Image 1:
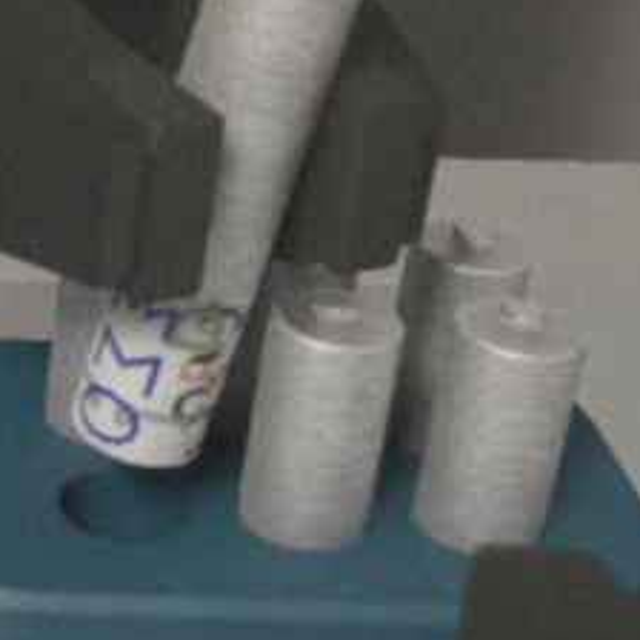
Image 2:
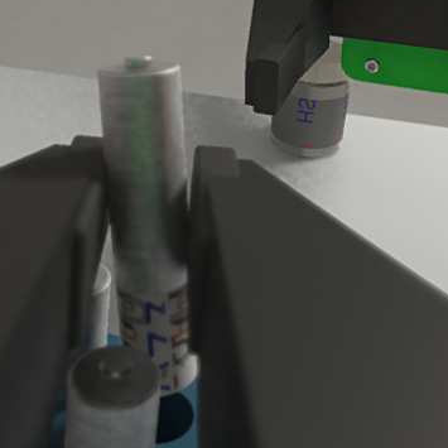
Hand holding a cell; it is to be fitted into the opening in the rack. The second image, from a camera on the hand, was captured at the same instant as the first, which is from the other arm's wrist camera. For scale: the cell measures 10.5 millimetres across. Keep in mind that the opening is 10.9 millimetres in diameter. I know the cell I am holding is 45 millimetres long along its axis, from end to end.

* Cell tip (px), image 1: [133, 432]
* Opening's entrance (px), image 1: [124, 506]
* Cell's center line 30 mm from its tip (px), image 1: [249, 90]
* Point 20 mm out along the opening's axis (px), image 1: [153, 285]
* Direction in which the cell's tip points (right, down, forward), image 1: [-0.25, 0.85, 0.46]
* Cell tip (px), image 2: [160, 373]
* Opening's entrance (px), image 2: [156, 413]
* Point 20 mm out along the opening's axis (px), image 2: [168, 292]
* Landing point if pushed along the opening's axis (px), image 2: [156, 413]
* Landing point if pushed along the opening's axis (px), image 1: [123, 505]
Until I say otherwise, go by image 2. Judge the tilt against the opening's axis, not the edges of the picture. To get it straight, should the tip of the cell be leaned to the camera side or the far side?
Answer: Lean it 5° to the far side.
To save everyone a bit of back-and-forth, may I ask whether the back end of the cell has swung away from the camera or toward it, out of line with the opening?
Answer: Away
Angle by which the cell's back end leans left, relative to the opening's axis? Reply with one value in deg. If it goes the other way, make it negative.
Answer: 9
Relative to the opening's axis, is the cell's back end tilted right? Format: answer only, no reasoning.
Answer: No
